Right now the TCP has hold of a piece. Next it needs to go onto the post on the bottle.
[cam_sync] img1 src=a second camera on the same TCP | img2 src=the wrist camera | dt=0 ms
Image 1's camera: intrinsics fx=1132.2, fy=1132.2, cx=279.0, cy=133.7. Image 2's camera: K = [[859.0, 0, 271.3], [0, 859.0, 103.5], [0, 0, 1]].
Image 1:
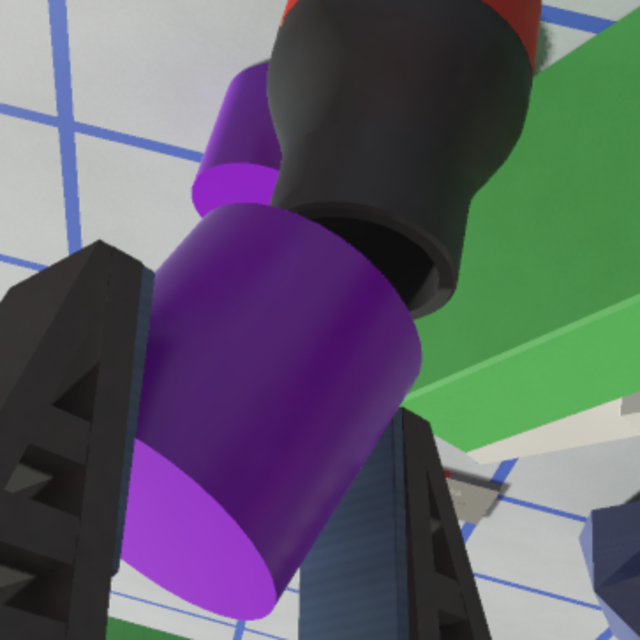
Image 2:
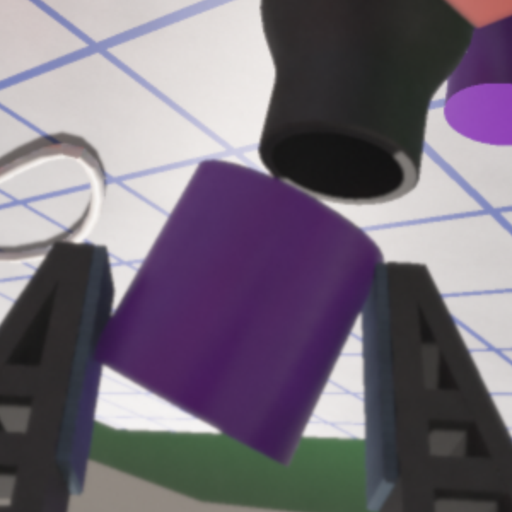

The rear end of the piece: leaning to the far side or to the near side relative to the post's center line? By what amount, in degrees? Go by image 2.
Far side, 11.4°
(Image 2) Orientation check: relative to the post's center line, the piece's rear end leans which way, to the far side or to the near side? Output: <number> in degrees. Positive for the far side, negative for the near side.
11.4
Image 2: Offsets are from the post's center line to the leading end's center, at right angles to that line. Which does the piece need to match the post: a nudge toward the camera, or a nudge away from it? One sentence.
It needs a nudge toward the camera.
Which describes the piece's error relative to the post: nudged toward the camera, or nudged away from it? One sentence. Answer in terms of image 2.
It's nudged away from the camera.
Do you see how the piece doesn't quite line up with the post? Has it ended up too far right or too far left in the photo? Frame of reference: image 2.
It's ended up too far left.
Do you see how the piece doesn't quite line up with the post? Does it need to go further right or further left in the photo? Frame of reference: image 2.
It needs to go further right.
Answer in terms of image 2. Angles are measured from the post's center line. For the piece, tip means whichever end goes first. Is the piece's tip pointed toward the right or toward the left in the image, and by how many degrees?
Toward the right, 15.4°
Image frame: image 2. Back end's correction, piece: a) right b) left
a
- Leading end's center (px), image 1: (304,303)
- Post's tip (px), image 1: (355,268)
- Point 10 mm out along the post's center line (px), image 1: (334,360)
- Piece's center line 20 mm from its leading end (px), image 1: (174,476)
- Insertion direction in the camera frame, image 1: [0.23, -0.74, 0.64]
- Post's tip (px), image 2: (337,168)
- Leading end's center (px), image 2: (290,212)
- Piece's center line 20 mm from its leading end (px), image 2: (205,375)
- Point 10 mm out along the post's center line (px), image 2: (322,246)
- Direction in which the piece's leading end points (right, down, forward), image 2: [0.46, -0.83, 0.32]
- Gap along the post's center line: 6.4 mm
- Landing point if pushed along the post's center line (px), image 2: (300,164)
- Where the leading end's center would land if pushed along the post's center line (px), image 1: (318,246)
